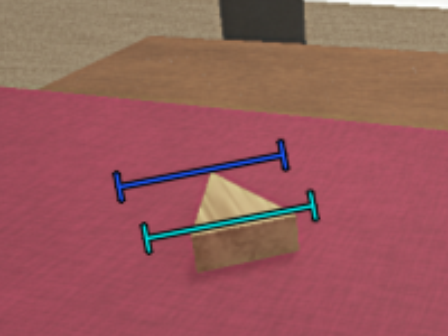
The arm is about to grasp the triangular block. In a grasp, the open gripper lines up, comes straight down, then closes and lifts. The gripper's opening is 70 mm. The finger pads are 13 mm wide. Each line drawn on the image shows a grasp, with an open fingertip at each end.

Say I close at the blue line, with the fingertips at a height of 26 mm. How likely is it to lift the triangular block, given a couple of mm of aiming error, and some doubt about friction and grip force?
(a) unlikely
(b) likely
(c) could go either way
a
